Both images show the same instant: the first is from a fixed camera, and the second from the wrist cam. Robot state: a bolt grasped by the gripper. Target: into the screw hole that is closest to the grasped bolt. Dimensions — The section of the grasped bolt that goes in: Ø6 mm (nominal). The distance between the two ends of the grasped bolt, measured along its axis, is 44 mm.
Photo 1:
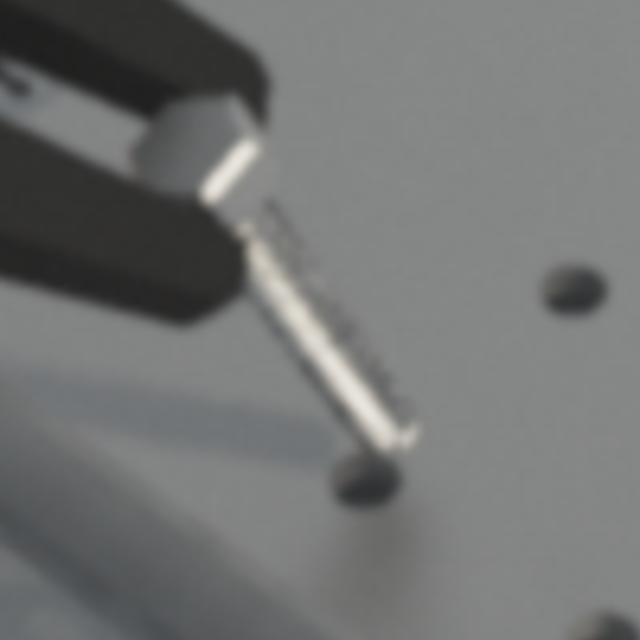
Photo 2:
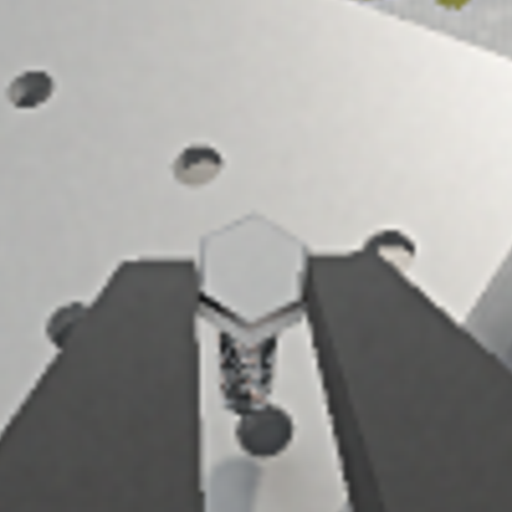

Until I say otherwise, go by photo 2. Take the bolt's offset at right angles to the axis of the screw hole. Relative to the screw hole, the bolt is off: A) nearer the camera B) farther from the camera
B
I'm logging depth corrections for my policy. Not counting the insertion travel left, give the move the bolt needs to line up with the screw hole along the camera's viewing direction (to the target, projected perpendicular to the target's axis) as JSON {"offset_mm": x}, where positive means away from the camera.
{"offset_mm": -2.3}
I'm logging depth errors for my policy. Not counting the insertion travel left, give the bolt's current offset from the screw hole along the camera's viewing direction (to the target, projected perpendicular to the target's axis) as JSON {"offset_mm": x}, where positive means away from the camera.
{"offset_mm": 2.3}
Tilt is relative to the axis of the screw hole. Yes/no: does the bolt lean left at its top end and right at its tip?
no
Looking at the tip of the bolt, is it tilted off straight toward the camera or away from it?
Away
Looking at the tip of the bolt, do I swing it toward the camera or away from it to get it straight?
Toward
